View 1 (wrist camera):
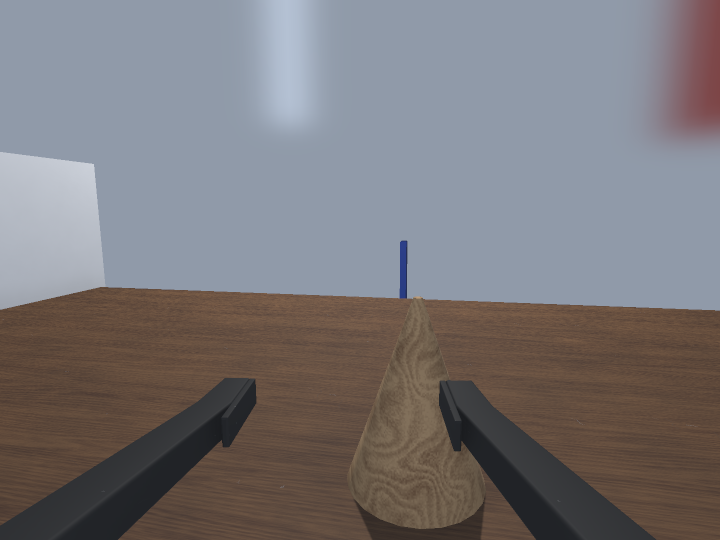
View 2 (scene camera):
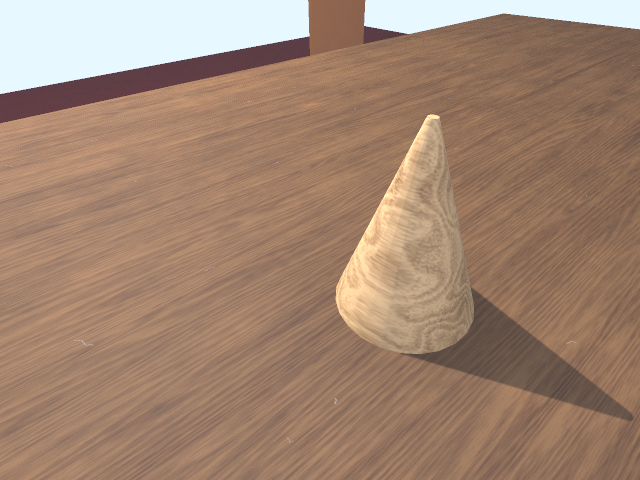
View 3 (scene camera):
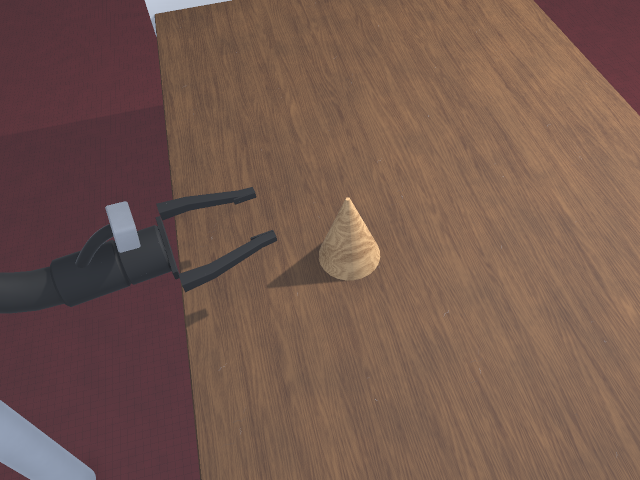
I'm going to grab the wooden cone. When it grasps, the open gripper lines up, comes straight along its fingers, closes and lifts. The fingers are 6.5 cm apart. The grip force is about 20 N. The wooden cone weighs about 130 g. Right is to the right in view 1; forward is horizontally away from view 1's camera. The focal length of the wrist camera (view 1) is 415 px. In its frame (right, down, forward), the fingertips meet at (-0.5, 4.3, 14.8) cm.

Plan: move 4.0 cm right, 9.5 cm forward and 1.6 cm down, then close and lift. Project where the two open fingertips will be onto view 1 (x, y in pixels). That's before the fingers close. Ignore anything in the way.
(365, 346) and (476, 347)

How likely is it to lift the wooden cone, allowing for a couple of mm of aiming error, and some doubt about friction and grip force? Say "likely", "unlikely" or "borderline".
likely
